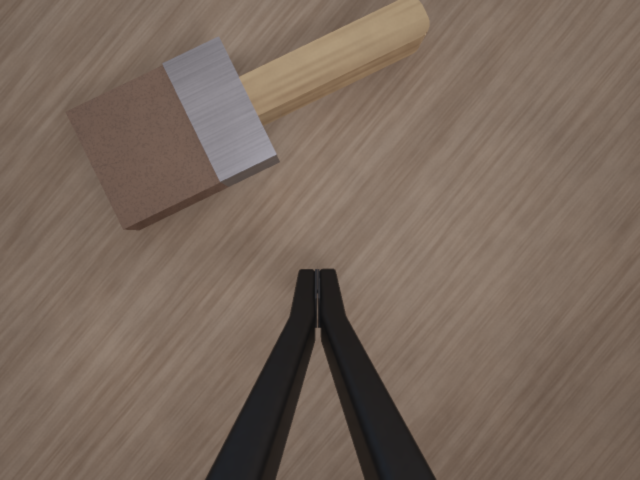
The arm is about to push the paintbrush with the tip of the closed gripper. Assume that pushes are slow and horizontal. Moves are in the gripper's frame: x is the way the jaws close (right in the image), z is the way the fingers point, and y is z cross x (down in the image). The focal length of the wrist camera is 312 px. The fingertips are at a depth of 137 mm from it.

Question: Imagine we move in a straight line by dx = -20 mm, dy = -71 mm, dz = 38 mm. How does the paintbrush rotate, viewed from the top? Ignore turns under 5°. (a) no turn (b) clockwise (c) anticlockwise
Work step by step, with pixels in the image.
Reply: The push goes from (317, 283) to (268, 101).
In the image, it goes mostly up.
The center of mass is at (231, 112).
The push's line passes right of the center of mass.
Pushing up, right of the center of mass, turns it counterclockwise.
Answer: c

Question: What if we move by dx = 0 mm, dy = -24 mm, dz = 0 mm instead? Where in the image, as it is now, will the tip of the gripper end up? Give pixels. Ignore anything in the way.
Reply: (316, 235)
